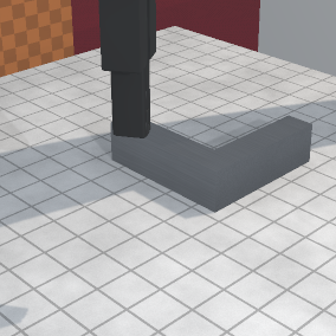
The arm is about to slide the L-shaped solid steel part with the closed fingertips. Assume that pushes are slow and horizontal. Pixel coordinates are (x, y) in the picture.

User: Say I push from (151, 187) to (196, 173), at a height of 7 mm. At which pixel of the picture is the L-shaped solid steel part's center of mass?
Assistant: (212, 158)

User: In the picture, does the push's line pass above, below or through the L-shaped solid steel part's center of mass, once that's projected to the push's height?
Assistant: Through it

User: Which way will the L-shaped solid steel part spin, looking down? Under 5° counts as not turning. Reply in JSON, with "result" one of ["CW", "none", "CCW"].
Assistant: {"result": "none"}
